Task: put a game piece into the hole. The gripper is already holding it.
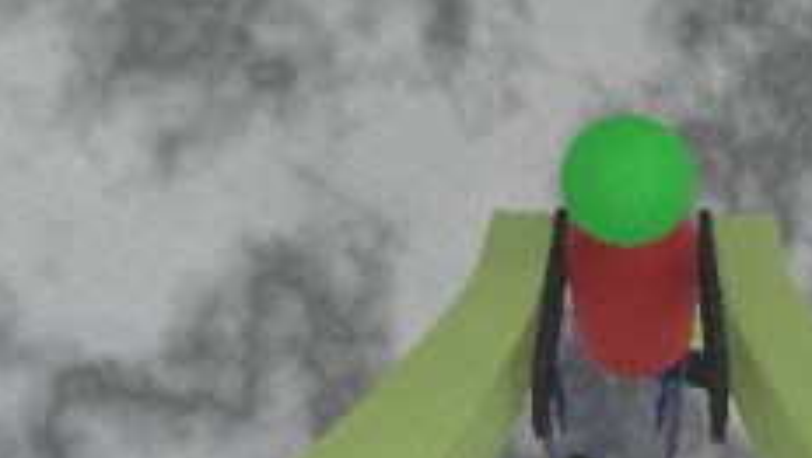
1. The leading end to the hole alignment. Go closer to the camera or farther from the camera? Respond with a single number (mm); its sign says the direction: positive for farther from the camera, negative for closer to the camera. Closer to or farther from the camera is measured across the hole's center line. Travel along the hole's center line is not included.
-2.3

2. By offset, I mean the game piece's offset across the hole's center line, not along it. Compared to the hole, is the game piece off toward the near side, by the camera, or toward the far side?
Toward the far side, 2.3 mm.

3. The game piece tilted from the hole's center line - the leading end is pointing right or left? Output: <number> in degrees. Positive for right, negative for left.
1.7

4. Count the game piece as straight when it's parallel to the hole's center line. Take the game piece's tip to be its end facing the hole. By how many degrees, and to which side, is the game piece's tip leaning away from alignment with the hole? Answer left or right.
1.7 degrees, right

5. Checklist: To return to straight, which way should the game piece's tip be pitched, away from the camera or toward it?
The tip should be pitched 10.3° toward the camera.

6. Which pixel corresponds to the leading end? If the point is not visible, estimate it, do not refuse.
(635, 324)

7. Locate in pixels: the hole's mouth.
(610, 356)

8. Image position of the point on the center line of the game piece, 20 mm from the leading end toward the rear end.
(632, 264)

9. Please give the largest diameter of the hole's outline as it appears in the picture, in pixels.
120

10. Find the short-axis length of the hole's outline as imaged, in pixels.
99

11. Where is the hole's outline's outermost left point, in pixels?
(550, 355)

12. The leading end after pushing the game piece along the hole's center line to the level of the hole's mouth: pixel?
(635, 342)
